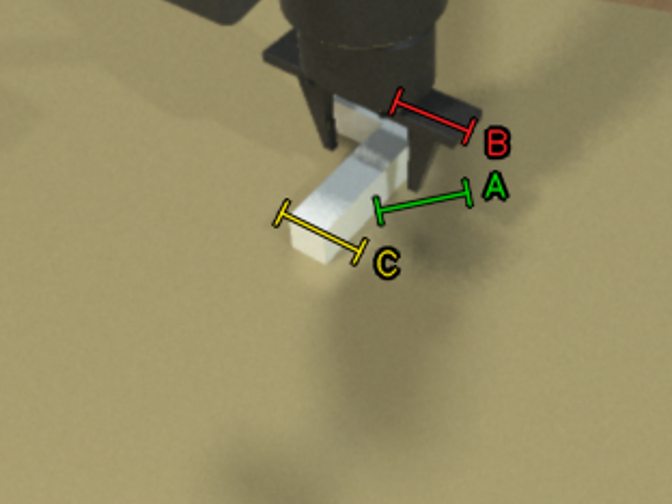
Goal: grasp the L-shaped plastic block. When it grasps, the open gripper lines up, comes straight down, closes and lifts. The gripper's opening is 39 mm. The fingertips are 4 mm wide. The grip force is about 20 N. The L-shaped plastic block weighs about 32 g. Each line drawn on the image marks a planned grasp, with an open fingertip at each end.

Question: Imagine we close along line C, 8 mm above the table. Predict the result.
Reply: It's held firmly, and lifts cleanly.
